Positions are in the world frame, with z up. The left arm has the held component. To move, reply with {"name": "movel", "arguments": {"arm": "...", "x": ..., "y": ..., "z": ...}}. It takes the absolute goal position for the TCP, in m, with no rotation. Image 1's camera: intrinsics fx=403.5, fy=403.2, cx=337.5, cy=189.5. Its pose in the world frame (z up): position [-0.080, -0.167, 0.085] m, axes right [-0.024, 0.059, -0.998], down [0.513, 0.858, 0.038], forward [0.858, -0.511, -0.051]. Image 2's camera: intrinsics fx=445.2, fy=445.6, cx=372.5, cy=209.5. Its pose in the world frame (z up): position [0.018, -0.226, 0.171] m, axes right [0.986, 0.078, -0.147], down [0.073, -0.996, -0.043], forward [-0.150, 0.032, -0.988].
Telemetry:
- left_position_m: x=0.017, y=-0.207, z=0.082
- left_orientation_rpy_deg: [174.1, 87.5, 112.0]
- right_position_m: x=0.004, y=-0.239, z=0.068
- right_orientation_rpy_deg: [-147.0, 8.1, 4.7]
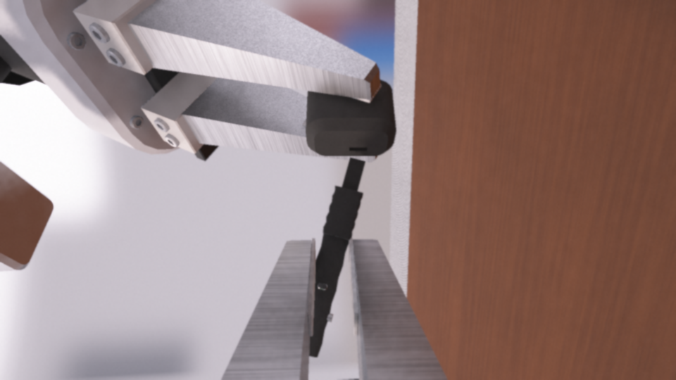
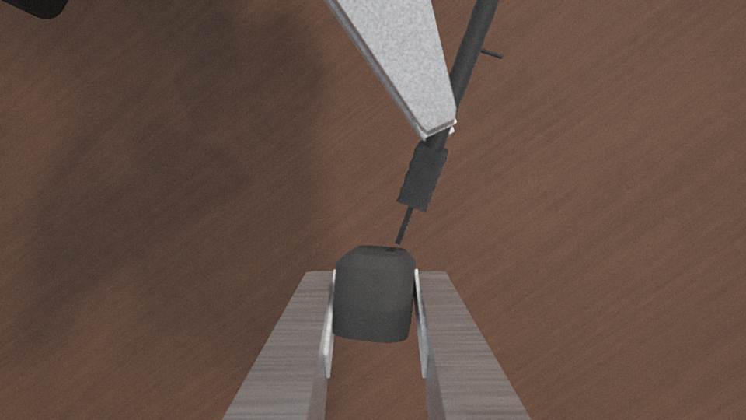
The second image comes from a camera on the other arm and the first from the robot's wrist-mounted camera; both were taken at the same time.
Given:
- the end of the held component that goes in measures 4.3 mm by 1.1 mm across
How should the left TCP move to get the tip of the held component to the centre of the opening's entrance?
{"name": "movel", "arguments": {"arm": "left", "x": 0.015, "y": -0.209, "z": 0.082}}
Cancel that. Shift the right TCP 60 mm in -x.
{"name": "movel", "arguments": {"arm": "right", "x": -0.056, "y": -0.239, "z": 0.068}}
